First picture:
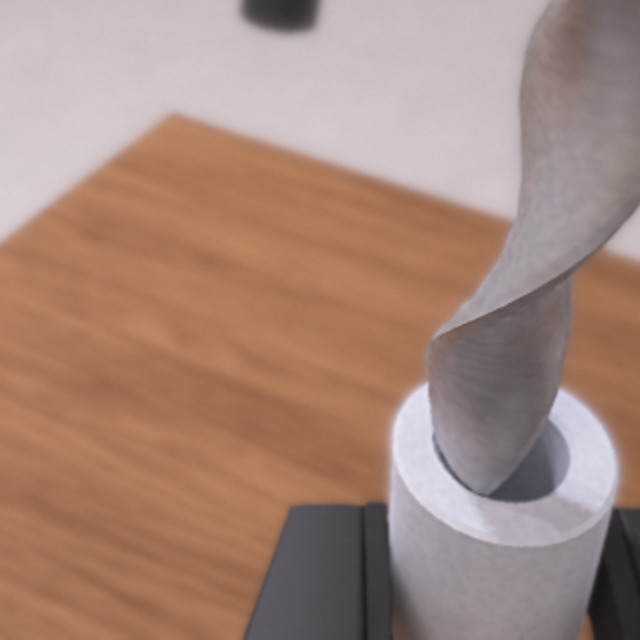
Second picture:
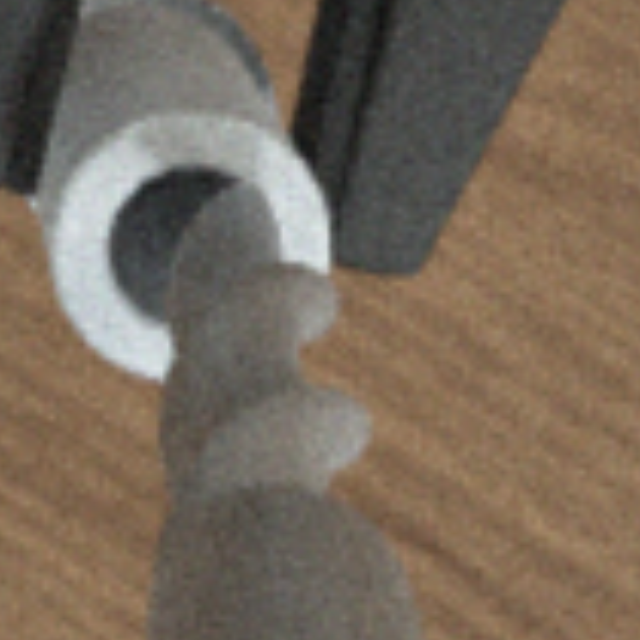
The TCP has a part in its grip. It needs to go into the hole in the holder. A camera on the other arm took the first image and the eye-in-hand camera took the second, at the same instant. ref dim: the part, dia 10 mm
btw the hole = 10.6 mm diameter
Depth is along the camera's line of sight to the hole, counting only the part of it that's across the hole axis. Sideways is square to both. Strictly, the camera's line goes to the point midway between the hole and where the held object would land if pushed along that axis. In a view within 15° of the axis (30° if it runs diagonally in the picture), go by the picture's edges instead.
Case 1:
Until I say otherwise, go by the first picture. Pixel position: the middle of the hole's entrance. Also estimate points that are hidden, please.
[503, 442]

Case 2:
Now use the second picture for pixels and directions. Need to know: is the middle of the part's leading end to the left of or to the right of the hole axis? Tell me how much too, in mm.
3.0 mm right

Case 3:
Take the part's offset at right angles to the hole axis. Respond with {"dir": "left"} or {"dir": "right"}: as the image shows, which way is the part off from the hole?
{"dir": "right"}

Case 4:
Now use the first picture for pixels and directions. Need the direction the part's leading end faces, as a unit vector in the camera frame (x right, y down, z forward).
[-0.17, 0.81, 0.56]

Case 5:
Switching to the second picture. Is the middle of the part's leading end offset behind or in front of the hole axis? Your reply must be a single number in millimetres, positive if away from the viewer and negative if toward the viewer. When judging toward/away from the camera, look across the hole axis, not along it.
1.6

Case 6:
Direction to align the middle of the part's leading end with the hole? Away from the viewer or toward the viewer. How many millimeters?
1.6 mm toward

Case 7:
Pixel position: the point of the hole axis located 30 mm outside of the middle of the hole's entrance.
[274, 452]

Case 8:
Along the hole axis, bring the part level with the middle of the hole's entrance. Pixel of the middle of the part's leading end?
[244, 254]

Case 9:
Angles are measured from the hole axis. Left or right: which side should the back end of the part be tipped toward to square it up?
Right

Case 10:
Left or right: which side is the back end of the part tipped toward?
Left

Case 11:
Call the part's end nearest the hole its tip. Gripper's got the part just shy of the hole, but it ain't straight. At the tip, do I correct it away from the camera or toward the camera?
Toward

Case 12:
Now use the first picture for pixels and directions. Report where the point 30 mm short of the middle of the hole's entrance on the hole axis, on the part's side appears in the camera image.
[553, 96]

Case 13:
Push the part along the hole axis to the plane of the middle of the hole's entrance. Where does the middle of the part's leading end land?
[462, 446]

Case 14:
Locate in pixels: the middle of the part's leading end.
[463, 438]

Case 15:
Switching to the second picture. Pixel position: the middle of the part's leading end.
[247, 259]

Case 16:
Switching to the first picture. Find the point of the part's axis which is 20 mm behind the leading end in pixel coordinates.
[541, 246]

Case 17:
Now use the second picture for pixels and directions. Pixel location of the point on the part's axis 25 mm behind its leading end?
[257, 363]

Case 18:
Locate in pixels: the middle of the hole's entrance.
[191, 249]

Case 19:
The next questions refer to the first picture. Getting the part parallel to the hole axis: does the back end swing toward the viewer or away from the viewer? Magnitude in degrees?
3 degrees away

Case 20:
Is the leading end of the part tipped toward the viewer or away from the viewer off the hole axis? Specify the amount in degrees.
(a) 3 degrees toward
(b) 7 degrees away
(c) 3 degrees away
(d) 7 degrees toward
c
